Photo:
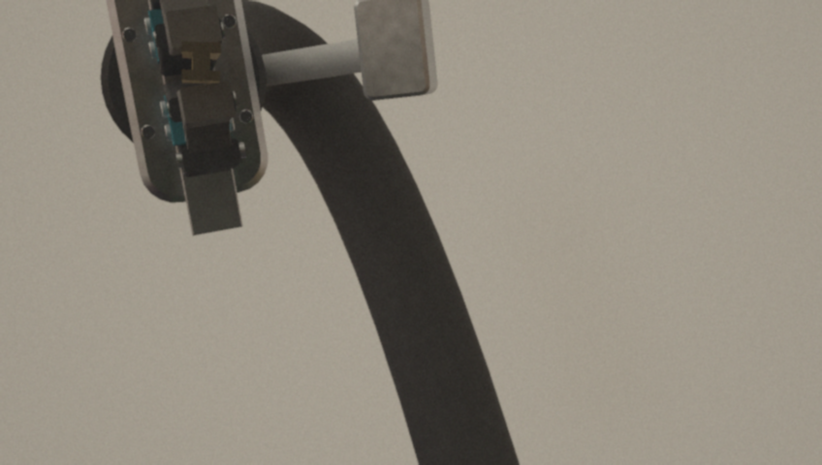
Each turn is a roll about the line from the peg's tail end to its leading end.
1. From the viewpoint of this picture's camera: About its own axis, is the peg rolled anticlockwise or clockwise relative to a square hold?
Clockwise
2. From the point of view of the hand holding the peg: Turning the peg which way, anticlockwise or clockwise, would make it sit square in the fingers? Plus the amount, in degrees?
Clockwise, 11°
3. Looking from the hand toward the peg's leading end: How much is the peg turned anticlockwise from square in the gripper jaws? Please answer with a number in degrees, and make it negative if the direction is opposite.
11
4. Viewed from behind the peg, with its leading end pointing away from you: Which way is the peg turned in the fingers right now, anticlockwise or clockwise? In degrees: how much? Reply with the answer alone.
Anticlockwise, 11°
